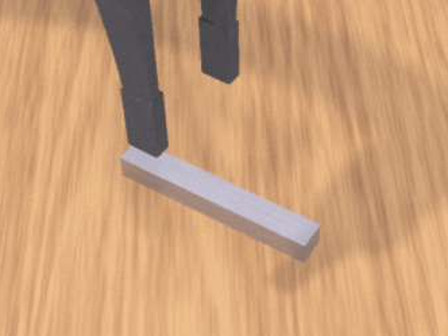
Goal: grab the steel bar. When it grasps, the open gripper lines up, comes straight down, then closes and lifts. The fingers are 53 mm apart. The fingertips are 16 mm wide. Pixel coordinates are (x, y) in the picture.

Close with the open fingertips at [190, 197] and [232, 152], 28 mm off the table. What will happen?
The fingers miss it, and close on air.
